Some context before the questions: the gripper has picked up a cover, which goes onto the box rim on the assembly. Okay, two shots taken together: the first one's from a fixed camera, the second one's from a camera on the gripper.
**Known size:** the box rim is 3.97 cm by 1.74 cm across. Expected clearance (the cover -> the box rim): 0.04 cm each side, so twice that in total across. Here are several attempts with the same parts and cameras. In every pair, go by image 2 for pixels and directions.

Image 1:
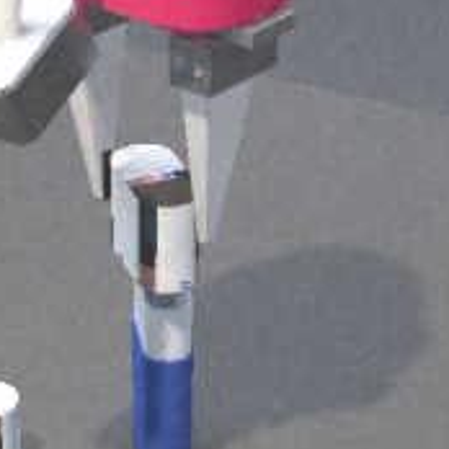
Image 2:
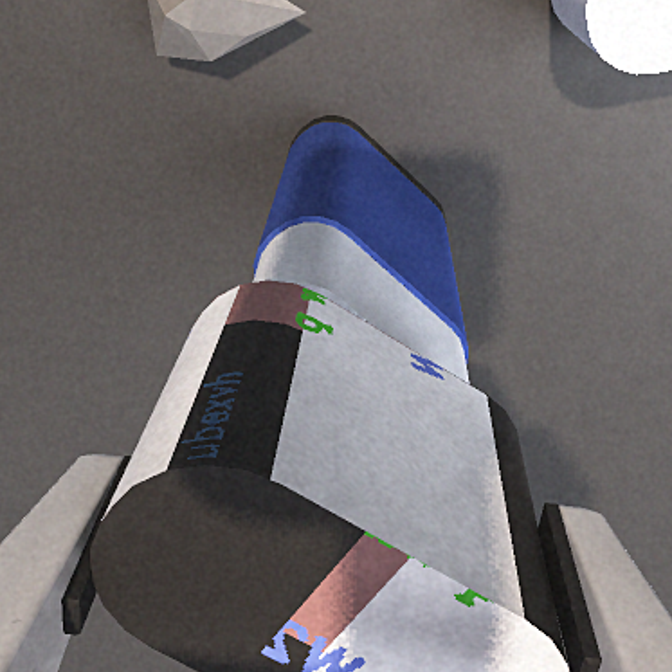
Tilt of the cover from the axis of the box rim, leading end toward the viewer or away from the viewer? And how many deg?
1 degree away
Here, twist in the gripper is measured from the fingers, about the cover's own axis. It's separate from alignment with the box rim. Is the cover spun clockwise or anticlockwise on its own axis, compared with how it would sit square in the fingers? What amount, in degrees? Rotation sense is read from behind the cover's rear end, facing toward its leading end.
27 degrees clockwise
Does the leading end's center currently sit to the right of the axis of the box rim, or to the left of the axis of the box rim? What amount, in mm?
0.7 mm left
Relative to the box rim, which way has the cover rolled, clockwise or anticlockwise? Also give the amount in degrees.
11 degrees anticlockwise
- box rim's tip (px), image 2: (359, 389)

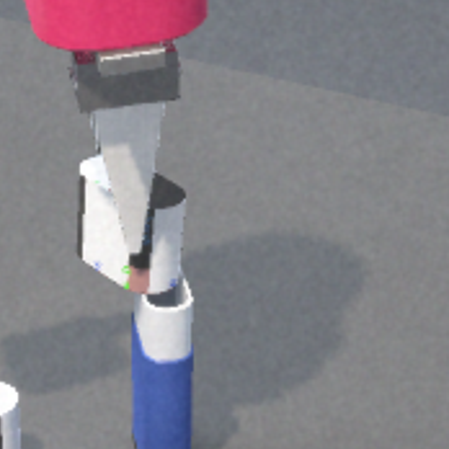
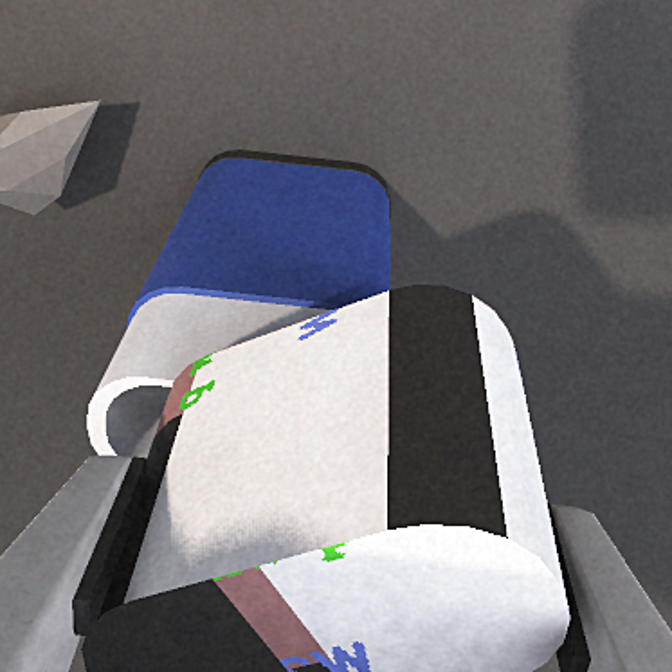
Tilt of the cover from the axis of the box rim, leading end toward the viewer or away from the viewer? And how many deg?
4 degrees toward
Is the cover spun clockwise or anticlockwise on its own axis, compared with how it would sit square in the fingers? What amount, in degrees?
31 degrees anticlockwise
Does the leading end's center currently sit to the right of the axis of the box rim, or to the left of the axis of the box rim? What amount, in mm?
11.7 mm right
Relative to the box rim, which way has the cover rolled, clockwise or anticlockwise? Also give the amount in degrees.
31 degrees anticlockwise
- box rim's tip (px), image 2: (235, 440)
